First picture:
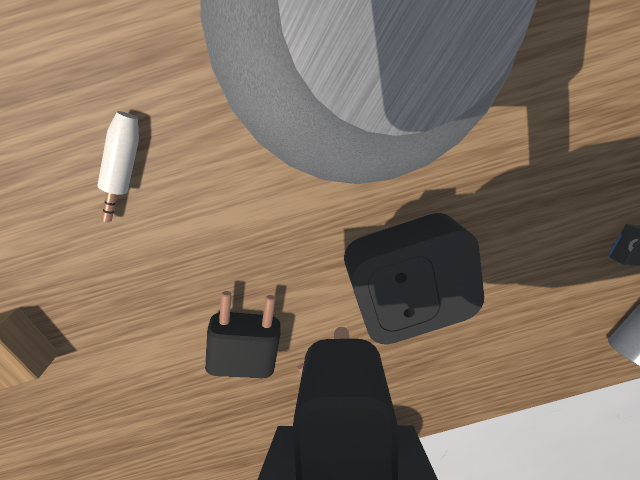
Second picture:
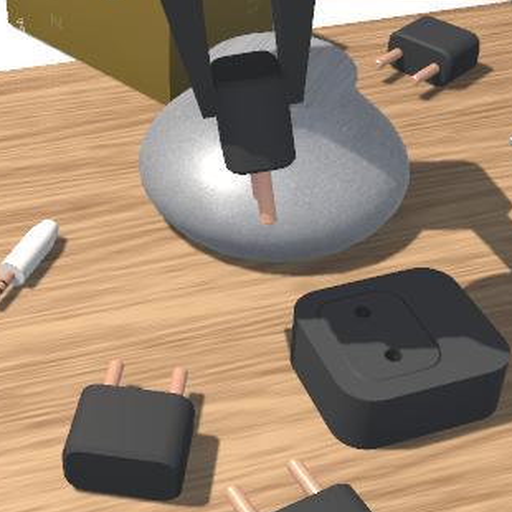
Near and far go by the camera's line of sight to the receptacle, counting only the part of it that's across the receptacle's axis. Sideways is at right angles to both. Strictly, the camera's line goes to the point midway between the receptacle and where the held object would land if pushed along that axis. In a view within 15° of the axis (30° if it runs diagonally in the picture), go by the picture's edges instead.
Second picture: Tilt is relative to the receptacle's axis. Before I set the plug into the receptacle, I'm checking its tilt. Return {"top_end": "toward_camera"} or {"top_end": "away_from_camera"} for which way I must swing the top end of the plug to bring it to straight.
{"top_end": "toward_camera"}

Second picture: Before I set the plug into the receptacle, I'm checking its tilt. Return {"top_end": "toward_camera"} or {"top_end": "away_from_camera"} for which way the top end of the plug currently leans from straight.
{"top_end": "away_from_camera"}

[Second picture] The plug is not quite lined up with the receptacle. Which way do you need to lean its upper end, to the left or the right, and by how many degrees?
To the right, 12°

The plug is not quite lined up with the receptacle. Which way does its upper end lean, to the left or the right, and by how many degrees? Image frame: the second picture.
To the left, 12°

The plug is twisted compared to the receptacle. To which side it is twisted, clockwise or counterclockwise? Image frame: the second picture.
Clockwise

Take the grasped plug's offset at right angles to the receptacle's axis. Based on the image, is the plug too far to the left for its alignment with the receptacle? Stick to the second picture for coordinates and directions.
Yes

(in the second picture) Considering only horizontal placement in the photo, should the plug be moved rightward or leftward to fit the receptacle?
It should be moved rightward.
